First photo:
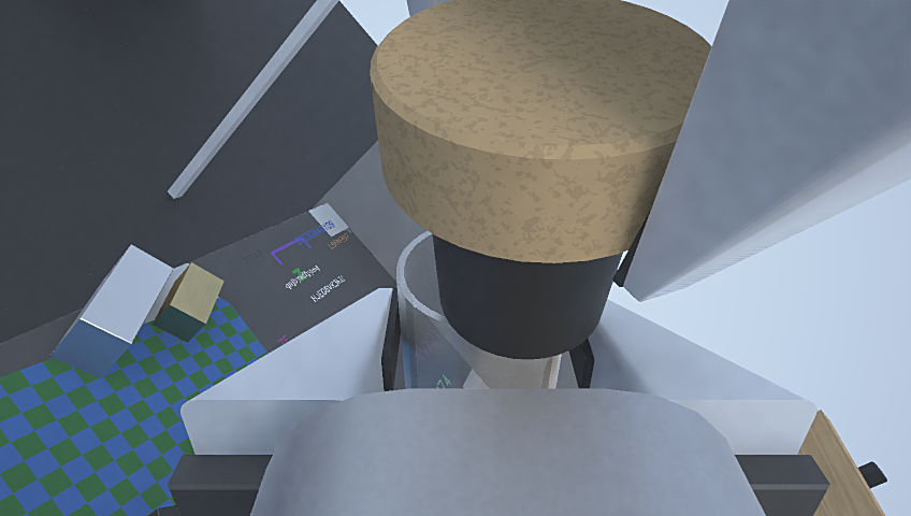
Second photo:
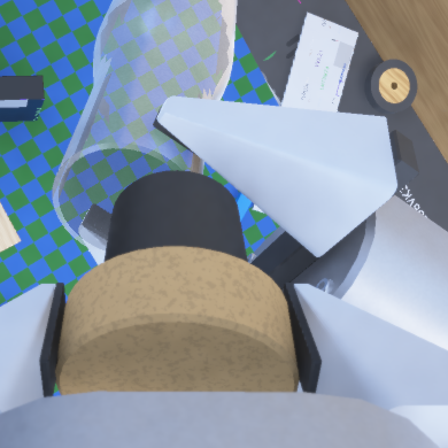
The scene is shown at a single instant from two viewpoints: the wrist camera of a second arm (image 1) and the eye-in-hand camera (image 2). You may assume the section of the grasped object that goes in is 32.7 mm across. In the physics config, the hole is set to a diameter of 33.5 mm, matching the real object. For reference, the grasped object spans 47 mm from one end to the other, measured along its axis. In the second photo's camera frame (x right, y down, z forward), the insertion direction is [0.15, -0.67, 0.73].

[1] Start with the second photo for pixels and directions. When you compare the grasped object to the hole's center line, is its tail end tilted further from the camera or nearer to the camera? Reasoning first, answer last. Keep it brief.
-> If it were straight, the grasped object would be seen about 40° from end-on
It's seen about 44° from end-on
Its tail end leans 44 - 40 = 4° further from the camera, so its leading end points nearer to the camera
Answer: Further
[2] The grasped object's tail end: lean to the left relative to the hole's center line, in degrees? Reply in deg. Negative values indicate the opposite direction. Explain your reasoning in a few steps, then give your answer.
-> Leading end at [175, 219]
30 mm back along its center line: [175, 320]
If it were straight, that would be at [160, 312]
The difference has a component of 16.4 px to the right
At about 4.86 px/mm, that's 16.4 / 4.86 = 3.4 mm
Its tail end leans asin(3.4 / 30) = 7° that way, so its leading end points to the left
Answer: -7
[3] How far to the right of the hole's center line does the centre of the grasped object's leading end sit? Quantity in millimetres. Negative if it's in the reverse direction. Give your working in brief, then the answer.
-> Leading end at [175, 219], hole at [124, 206]
Gap along the axis ≈ 3.0 mm
Pushed straight in, it lands at [176, 211]
Its miss has a component of 52.2 px to the right
Scale that way ≈ 4.06 px/mm
Offset = 52.2 / 4.06 = 12.9 mm
Answer: 12.9
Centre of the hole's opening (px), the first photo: [484, 267]
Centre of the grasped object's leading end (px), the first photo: [520, 292]
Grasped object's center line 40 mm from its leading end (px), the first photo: [540, 97]
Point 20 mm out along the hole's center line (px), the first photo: [488, 182]
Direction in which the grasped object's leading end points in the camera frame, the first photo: [0.01, 0.71, 0.71]
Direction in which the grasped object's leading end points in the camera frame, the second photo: [0.05, -0.73, 0.69]
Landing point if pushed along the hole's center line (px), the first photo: [519, 304]
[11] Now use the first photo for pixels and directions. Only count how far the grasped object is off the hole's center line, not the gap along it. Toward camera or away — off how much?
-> 10.6 mm toward the camera.
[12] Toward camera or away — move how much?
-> 10.6 mm away from the camera.
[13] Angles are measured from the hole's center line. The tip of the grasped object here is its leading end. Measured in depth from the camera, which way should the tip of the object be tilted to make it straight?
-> Toward the camera
